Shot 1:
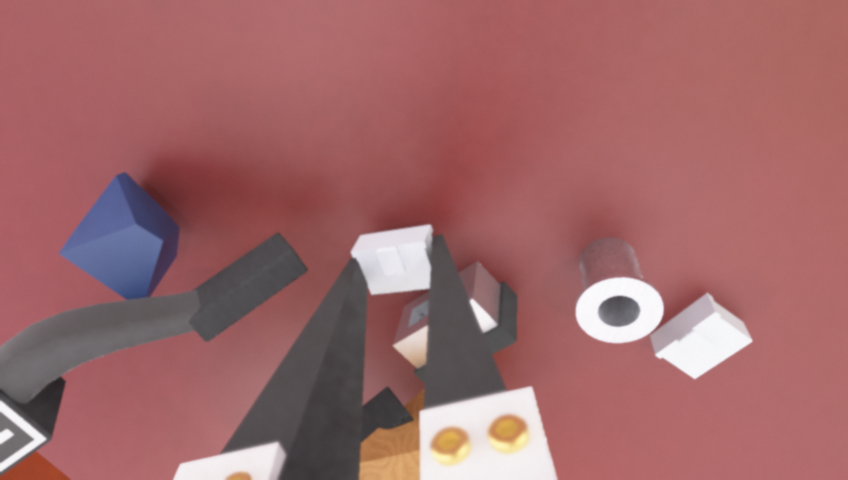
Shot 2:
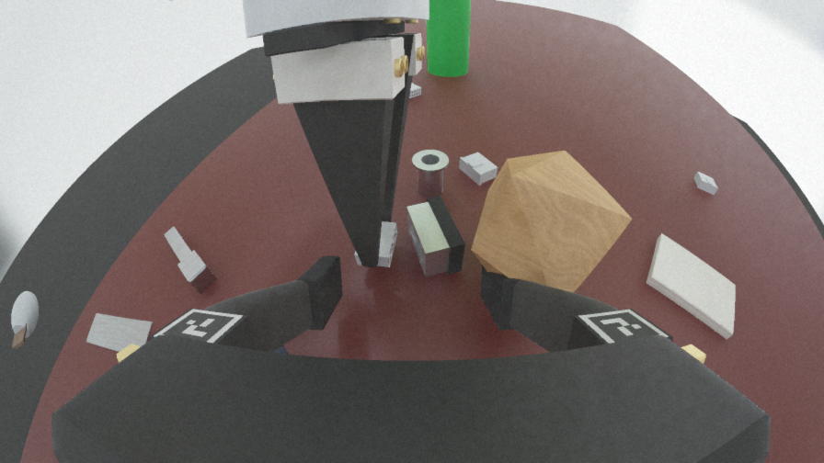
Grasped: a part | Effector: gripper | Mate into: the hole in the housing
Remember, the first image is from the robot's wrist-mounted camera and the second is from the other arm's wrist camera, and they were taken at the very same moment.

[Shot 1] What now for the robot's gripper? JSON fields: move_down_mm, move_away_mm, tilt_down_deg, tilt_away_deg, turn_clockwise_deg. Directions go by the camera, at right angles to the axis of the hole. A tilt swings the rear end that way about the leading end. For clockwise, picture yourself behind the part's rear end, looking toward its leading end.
{"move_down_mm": -1.6, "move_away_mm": 1.6, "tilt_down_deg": 21, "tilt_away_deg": 14, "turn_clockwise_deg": -3}
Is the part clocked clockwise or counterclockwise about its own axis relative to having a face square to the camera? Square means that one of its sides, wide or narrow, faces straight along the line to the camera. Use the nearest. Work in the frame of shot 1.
clockwise
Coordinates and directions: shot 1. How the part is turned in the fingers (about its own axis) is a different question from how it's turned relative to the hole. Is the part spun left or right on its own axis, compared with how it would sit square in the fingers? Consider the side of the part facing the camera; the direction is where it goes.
left
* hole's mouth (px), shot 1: [435, 303]
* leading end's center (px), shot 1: [407, 283]
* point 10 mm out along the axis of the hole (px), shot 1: [413, 281]
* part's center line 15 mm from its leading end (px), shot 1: [391, 241]
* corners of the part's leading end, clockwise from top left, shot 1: [379, 278], [443, 270], [437, 287], [371, 295]
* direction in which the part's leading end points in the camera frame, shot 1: [0.29, 0.84, 0.46]
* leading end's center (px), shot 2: [393, 244]
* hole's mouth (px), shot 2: [416, 241]
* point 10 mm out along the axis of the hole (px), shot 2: [396, 245]
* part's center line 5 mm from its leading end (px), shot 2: [383, 243]
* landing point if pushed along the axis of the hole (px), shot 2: [416, 239]
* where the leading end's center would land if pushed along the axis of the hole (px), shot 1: [433, 308]
